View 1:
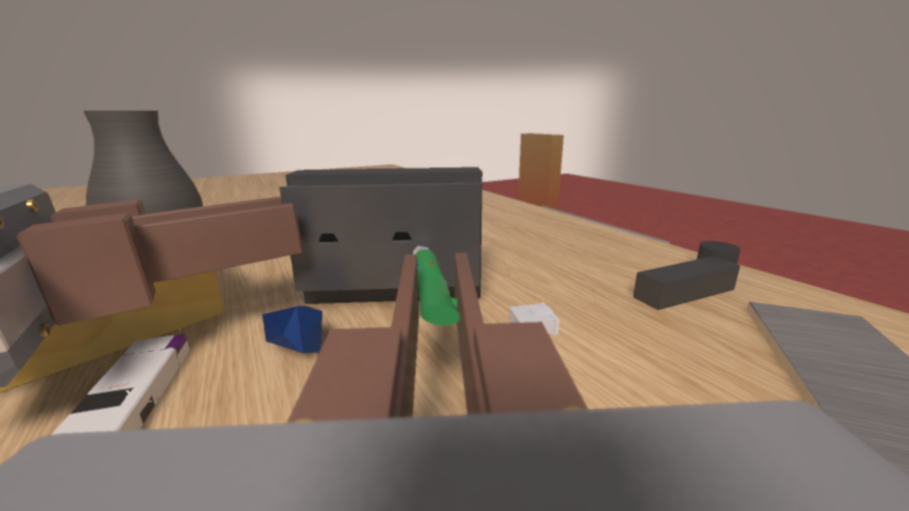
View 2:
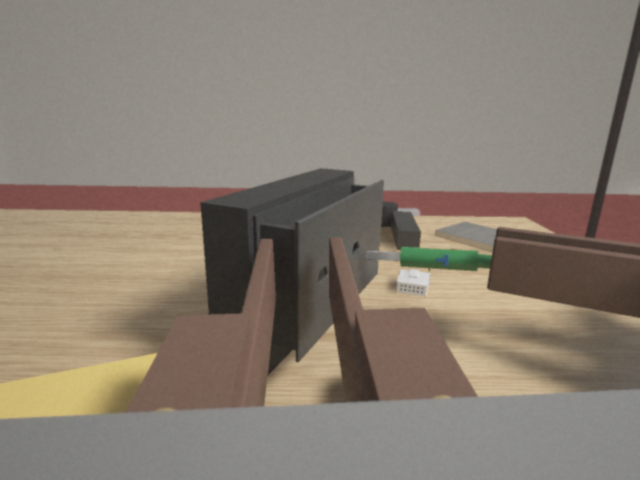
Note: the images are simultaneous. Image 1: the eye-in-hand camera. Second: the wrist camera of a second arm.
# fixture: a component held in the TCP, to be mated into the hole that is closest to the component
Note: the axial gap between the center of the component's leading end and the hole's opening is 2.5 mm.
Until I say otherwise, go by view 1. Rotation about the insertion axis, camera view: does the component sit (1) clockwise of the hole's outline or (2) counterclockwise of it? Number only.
1

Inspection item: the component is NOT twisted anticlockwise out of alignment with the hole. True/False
True

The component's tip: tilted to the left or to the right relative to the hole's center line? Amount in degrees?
Left, 4°

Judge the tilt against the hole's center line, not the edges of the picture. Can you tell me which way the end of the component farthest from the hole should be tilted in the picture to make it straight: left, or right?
Left

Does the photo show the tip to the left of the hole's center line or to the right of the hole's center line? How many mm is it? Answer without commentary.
Right, 11.2 mm

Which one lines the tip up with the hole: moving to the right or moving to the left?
Left

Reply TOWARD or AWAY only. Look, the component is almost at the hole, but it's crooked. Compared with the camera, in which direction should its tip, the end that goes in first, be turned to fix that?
TOWARD

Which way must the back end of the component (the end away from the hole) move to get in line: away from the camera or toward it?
Away from the camera

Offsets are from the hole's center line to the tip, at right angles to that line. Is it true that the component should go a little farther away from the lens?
No

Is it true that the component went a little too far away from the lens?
Yes

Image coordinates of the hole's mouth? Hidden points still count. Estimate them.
[401, 236]

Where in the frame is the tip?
[422, 250]

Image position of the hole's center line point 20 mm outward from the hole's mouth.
[398, 249]

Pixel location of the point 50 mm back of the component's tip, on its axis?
[430, 281]

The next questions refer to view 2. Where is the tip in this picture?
[367, 254]

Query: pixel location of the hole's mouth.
[355, 247]

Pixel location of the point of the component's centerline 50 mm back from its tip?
[475, 260]

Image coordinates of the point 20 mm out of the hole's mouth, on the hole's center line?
[397, 254]

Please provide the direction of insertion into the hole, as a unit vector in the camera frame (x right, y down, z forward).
[-0.90, -0.15, 0.40]

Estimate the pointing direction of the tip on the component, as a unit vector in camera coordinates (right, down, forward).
[-0.94, -0.04, 0.35]

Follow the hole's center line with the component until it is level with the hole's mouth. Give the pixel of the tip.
[362, 254]

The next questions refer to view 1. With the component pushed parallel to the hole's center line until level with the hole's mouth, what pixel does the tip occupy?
[422, 248]

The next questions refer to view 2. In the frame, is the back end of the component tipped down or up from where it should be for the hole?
up

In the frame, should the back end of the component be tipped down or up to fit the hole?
down
